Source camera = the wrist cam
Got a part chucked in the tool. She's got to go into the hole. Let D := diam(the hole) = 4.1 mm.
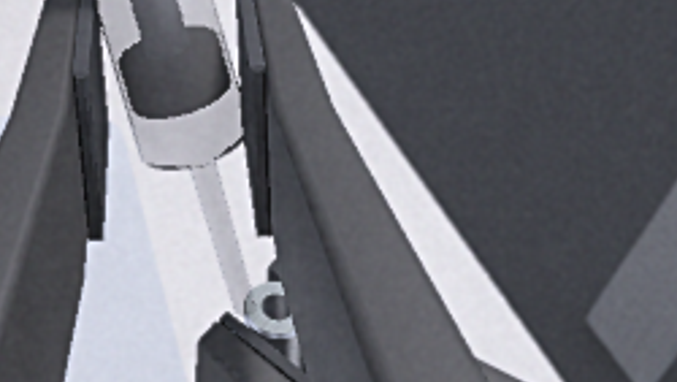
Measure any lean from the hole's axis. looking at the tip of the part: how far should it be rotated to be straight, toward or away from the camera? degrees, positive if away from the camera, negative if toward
+14°
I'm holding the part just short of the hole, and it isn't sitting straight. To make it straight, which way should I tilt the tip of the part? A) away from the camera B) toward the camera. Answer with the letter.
A
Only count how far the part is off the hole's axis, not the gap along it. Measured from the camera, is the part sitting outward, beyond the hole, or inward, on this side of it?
Inward
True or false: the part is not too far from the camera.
True
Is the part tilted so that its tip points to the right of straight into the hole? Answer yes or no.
yes
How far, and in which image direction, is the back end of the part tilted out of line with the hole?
14° to the left
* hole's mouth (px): (276, 307)
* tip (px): (245, 308)
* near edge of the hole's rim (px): (277, 320)
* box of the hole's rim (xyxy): [261, 293, 292, 320]
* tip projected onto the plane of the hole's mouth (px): (245, 317)
